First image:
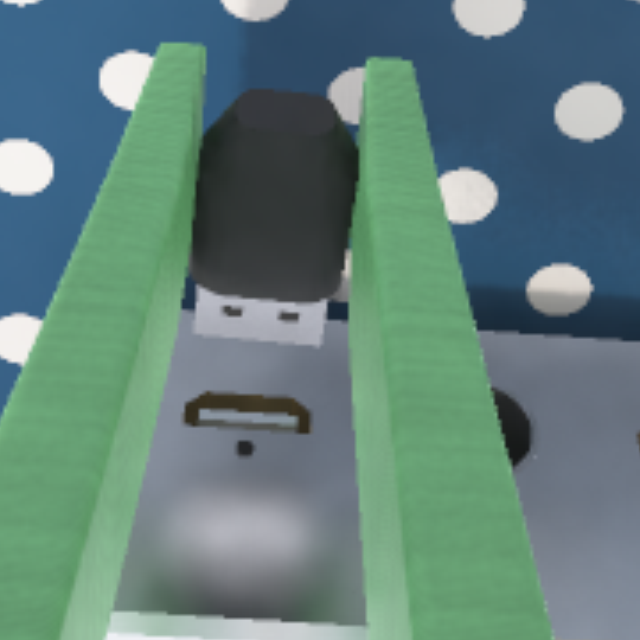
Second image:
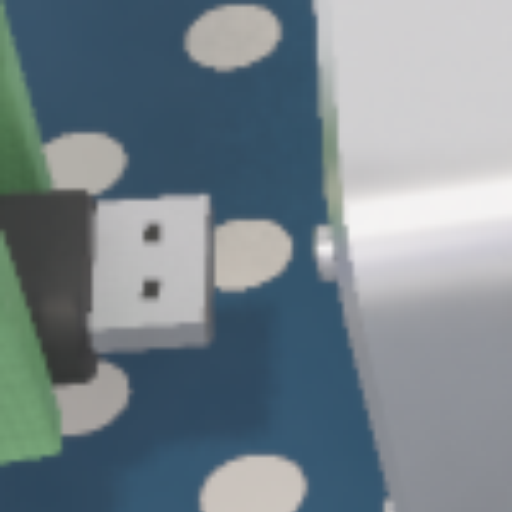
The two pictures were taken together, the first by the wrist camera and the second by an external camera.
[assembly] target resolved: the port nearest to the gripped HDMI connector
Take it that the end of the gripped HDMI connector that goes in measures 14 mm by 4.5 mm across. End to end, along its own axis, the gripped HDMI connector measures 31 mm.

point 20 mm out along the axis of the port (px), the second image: [114, 292]
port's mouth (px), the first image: [248, 411]
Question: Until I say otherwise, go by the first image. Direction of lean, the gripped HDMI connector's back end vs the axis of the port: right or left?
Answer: right
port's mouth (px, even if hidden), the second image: [370, 254]
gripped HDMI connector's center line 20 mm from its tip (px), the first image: [275, 189]
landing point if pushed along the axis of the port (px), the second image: [371, 253]
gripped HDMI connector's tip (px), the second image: [211, 276]
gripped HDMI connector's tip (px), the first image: [258, 325]
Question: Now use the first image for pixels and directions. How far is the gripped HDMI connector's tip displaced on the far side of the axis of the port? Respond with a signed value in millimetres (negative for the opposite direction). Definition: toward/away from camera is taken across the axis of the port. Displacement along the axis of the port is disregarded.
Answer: 0
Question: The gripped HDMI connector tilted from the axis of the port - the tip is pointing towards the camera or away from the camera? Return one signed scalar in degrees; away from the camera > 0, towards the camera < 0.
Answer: 5
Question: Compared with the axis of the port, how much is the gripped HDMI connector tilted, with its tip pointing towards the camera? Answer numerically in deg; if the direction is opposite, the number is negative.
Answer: -5
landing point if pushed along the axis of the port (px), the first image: [251, 410]
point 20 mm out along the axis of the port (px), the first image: [259, 273]
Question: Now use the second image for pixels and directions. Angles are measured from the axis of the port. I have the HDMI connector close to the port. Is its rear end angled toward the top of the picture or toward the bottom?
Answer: Top
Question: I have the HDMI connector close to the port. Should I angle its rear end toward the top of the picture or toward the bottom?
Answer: Bottom
